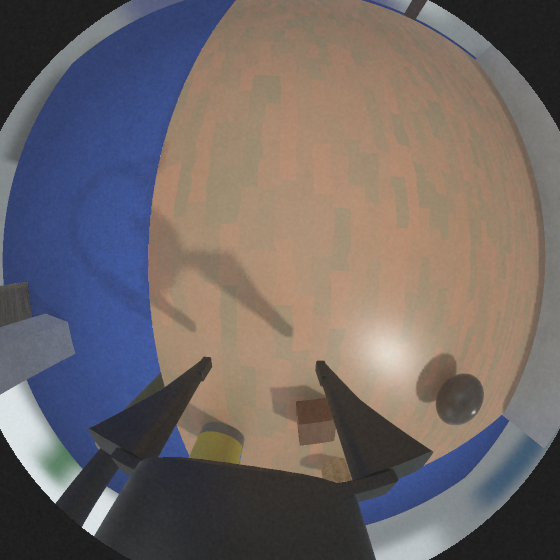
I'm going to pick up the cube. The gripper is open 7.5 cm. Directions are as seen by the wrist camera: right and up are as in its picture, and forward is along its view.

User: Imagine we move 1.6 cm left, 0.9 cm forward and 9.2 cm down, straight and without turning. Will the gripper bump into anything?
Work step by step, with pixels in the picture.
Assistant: Path of the gripper's tip: [262, 365] to [249, 443]
Height above the table: 2.8 cm to 2.8 cm
After 5.4 cm, a finger hits the cube at [306, 423].
Answer: Yes.
